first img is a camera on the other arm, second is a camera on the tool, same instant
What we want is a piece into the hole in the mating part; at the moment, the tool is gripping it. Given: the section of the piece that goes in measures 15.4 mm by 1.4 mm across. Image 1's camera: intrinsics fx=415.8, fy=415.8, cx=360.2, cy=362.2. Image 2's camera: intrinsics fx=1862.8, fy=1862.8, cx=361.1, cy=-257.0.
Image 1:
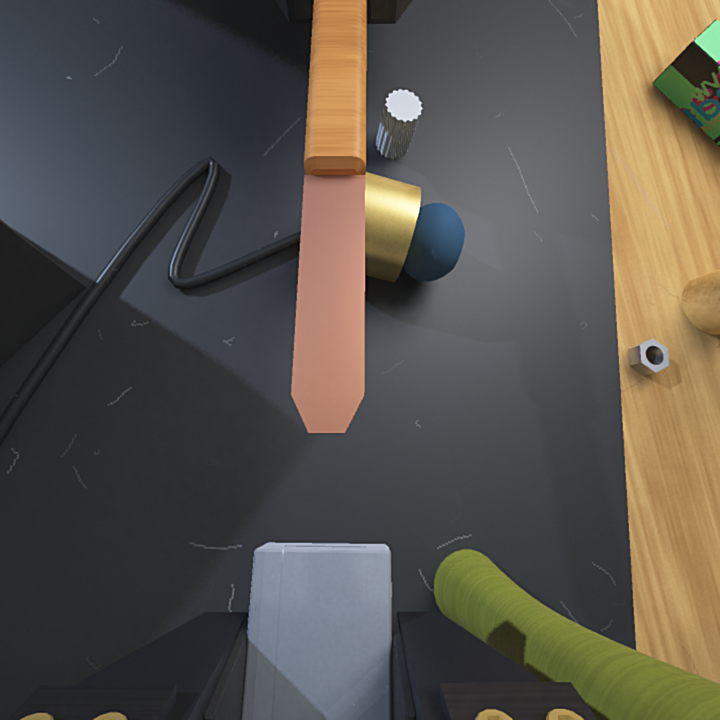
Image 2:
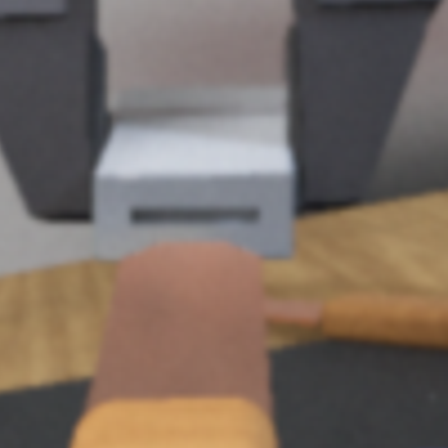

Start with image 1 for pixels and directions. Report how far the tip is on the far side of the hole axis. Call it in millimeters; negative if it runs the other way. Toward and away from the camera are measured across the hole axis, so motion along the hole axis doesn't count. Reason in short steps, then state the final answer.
Image 1: tip at [326, 433], hole at [324, 546]
Image 2: tip at [192, 245], hole at [194, 217]
Let g be the gap along the axis, d the offset away from image 1's camera, and s the offset to the right in image 1
s ≈ -0.4 mm
In image 1 it looks 21.3 mm out along the axis: 0.99 g + 0.11 d = 21.3
In image 2 it looks 3.1 mm out along the axis: 0.23 g + 0.96 d + 0.18 s = 3.1
Solving: g = 21.7 mm, d = -1.9 mm
So: -1.9

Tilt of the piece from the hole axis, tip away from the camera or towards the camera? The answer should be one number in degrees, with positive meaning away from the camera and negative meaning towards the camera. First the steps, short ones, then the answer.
If it were straight, the piece would be seen about 98° from end-on
It's seen about 98° from end-on
Its back end leans 98 - 98 = 0°
So: 0

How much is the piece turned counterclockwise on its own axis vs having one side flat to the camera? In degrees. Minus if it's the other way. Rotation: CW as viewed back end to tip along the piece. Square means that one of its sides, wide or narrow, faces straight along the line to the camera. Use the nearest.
-5

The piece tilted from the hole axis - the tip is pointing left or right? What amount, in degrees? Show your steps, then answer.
Tip at [326, 433]
50 mm back along its center line: [333, 226]
If it were straight, that would be at [334, 225]
The difference has a component of 0.8 px left
At about 4.14 px/mm, that's 0.8 / 4.14 = 0.2 mm
Its back end leans asin(0.2 / 50) = 0° that way
So: 0°

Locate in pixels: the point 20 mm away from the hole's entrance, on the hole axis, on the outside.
[328, 442]

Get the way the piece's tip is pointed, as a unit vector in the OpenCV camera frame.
[-0.01, 0.95, -0.31]

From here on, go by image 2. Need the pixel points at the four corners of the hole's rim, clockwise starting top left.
[129, 209], [259, 207], [259, 225], [129, 227]

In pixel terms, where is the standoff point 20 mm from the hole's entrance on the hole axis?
[190, 257]

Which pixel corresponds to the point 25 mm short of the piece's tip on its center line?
[187, 308]

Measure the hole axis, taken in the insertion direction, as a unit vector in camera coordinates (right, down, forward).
[-0.07, 0.02, 1.00]

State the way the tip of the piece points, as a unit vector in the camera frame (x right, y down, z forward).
[-0.07, 0.02, 1.00]

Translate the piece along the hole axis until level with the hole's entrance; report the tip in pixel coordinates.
[196, 203]

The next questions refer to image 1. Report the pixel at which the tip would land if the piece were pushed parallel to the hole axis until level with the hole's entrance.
[322, 547]
